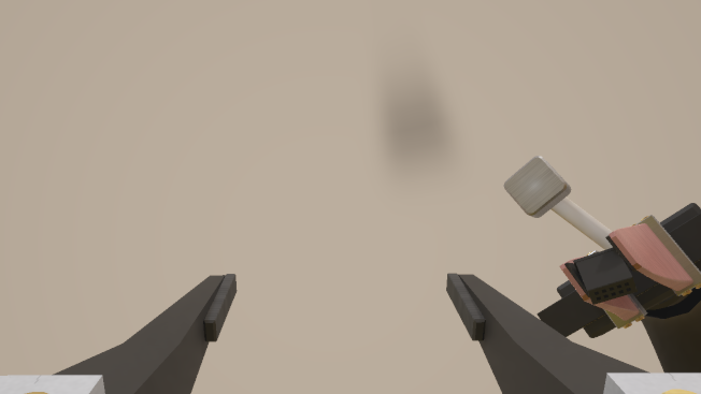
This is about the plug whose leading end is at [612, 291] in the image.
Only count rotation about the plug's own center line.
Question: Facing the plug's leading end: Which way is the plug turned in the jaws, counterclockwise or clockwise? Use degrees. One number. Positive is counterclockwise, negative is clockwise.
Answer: -18
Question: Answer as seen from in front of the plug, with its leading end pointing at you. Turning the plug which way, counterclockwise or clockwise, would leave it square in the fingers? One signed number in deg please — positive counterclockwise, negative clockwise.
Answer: 18
